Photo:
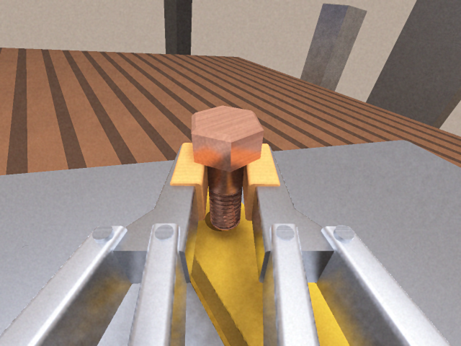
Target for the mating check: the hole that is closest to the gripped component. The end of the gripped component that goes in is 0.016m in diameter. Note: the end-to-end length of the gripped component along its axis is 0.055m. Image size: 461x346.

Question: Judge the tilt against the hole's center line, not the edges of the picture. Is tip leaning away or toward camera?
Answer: away

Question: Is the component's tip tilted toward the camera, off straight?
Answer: No.

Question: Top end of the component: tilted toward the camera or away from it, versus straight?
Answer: Toward

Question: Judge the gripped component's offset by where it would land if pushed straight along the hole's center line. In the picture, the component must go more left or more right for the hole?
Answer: More left

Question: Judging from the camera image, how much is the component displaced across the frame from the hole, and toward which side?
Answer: 3.1 mm toward the right

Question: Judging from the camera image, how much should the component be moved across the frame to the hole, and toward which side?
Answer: 3.1 mm toward the left

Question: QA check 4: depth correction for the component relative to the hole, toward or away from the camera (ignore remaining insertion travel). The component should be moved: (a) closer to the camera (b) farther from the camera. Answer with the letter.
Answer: b

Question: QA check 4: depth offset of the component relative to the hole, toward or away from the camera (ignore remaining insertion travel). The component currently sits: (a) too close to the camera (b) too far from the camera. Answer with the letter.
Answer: a

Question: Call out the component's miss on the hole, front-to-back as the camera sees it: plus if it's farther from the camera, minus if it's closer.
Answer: -10.6 mm

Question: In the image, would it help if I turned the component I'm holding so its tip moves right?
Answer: No

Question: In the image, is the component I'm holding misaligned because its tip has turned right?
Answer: Yes

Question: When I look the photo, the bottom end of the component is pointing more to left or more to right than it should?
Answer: right
